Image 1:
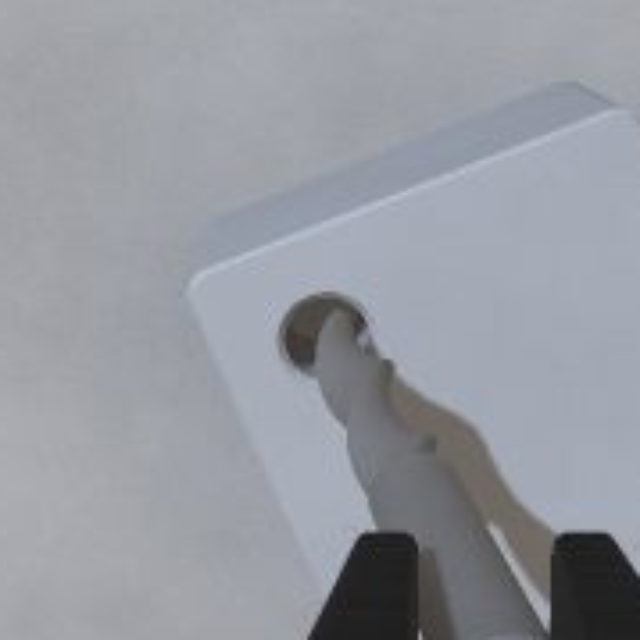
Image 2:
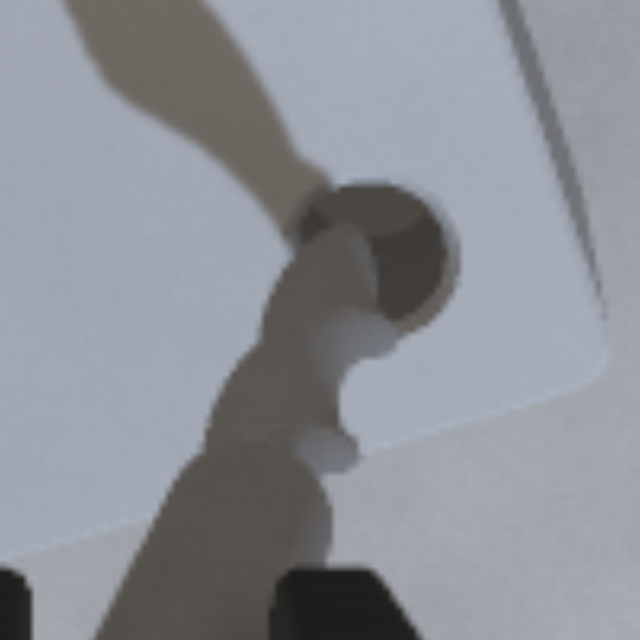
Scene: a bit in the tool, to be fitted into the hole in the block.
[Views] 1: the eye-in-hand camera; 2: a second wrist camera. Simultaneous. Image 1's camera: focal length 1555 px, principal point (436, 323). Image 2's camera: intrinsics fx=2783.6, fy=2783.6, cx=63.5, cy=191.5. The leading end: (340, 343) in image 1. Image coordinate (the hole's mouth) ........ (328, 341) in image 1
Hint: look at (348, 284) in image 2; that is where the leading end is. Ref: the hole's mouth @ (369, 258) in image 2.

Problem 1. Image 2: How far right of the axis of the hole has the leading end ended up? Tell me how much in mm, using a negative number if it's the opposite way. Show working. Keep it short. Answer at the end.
Leading end at (348, 284), hole at (369, 258)
Gap along the axis ≈ 4.2 mm
Pushed straight in, it lands at (349, 266)
Its miss has a component of 20.0 px left
Scale that way ≈ 12.91 px/mm
Offset = 20.0 / 12.91 = 1.5 mm
Final answer: -1.5

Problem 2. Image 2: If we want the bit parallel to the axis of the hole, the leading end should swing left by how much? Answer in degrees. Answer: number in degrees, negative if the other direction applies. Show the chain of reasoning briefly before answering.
Leading end at (348, 284)
50 mm back along its center line: (251, 516)
If it were straight, that would be at (332, 569)
The difference has a component of 83.5 px left
At about 16.86 px/mm, that's 83.5 / 16.86 = 5.0 mm
Its back end leans asin(5.0 / 50) = 6° that way, so its leading end points right
Final answer: 6

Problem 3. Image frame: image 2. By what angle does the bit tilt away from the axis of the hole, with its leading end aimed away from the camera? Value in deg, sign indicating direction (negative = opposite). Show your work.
If it were straight, the bit would be seen about 20° from end-on
It's seen about 17° from end-on
Its back end leans 20 - 17 = 3° toward the camera, so its leading end points away from the camera
Final answer: 3

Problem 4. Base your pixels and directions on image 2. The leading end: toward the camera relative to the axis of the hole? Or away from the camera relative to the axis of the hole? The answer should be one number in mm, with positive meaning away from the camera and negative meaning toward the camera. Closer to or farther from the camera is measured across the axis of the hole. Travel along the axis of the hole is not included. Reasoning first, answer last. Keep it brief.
Image 2: leading end at (348, 284), hole at (369, 258)
Image 1: leading end at (340, 343), hole at (328, 341)
Let g be the gap along the axis, d the offset away from image 2's camera, and s the offset to the right in image 2
s ≈ -1.5 mm
In image 2 it looks 2.1 mm out along the axis: 0.33 g + 0.94 d + 0.01 s = 2.1
In image 1 it looks 0.7 mm out along the axis: 0.27 g - 0.95 d - 0.16 s = 0.7
Solving: g = 4.3 mm, d = 0.7 mm
Final answer: 0.7
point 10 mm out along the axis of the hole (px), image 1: (331, 361)
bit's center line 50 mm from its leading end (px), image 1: (413, 493)
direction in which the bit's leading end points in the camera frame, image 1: [-0.21, -0.31, 0.93]
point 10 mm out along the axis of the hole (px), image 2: (368, 302)
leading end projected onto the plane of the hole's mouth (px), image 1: (339, 335)

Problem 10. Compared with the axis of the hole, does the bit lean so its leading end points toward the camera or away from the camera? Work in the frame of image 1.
toward

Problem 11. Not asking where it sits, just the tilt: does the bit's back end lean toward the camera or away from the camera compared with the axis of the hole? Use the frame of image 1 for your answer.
away
